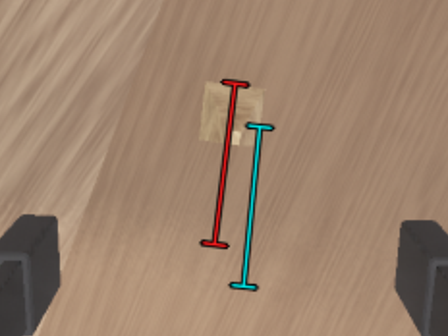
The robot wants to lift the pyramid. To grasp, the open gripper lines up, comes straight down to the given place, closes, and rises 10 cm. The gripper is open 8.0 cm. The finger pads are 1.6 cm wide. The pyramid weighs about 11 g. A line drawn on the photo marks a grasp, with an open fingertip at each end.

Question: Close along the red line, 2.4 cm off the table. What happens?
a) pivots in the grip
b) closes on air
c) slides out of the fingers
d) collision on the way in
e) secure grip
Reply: e
